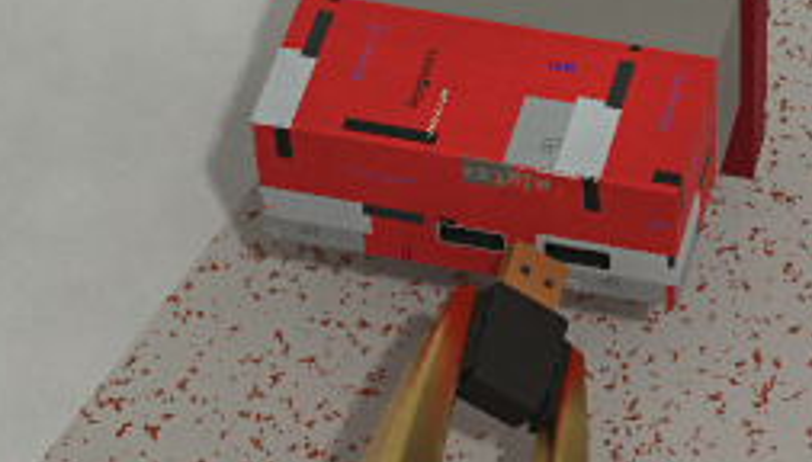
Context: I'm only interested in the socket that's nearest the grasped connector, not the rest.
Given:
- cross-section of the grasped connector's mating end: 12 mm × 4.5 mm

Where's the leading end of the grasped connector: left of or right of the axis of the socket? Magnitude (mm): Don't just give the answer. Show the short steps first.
Tip at (538, 257), socket at (577, 256)
Gap along the axis ≈ 2.7 mm
Pushed straight in, it lands at (541, 246)
Its miss has a component of 37.1 px left
Scale that way ≈ 5.3 px/mm
Offset = 37.1 / 5.3 = 7.0 mm
=> left, 7.0 mm
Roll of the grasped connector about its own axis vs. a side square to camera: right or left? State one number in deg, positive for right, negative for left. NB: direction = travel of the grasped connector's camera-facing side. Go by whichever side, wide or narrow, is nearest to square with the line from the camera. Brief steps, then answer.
Across its tip, its midline runs from (511, 242) to (564, 272)
Square to the camera, that would run from (507, 248) to (568, 266)
So it's rolled about 22° right
=> 22
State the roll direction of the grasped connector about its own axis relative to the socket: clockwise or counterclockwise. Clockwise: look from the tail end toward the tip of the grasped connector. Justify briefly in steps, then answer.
Across its tip, its midline runs from (511, 242) to (564, 272)
Matched to the socket, that would run from (507, 252) to (569, 262)
So it's rolled about 35° clockwise
=> clockwise
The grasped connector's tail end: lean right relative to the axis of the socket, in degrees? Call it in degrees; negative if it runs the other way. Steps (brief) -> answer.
Tip at (538, 257)
30 mm back along its center line: (498, 387)
If it were straight, that would be at (497, 383)
The difference has a component of 2.2 px right
At about 5.47 px/mm, that's 2.2 / 5.47 = 0.4 mm
Its tail end leans asin(0.4 / 30) = 1° that way, so its tip points left
=> 1
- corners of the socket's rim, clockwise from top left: (544, 242), (609, 253), (610, 270), (545, 259)
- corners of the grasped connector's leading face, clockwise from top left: (505, 246), (518, 237), (570, 267), (557, 277)
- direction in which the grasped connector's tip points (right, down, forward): [0.19, -0.72, 0.67]
